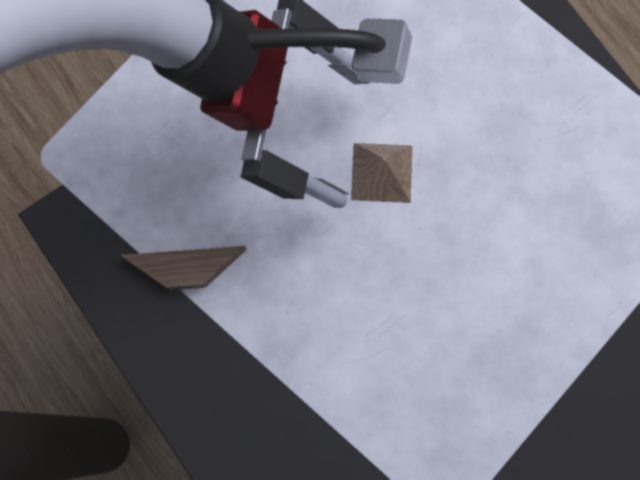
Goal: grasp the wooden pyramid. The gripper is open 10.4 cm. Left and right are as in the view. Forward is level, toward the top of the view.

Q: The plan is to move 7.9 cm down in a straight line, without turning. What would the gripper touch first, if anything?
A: The table
